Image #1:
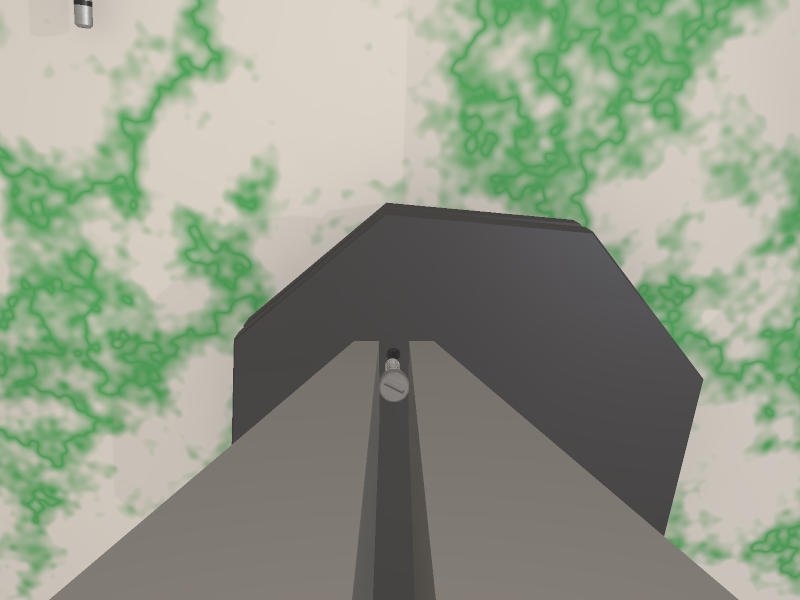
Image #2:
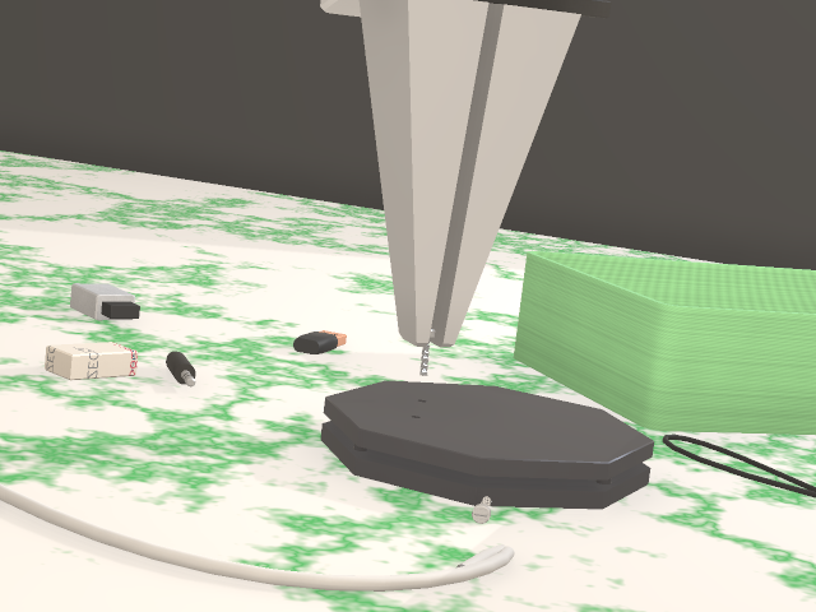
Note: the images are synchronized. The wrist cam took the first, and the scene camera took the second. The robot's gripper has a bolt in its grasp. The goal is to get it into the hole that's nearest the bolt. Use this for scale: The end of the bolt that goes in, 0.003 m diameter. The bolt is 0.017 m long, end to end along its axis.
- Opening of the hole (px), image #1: (393, 354)
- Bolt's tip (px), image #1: (392, 364)
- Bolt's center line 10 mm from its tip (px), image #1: (393, 377)
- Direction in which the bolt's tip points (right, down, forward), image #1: [-0.02, -0.16, 0.99]
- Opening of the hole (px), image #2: (422, 400)
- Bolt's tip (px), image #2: (423, 375)
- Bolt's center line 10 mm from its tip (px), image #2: (425, 347)
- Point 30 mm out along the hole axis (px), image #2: (432, 318)
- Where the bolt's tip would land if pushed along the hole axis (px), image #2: (420, 400)
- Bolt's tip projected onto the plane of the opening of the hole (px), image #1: (392, 349)

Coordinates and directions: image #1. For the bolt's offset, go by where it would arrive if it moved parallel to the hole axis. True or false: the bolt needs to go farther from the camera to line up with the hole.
True

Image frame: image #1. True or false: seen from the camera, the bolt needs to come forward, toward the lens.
False

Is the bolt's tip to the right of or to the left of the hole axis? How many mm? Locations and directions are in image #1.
0.2 mm left

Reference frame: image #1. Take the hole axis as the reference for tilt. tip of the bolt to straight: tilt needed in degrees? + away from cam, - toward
-8°

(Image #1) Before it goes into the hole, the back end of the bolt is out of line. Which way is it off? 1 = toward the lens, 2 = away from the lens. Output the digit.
1
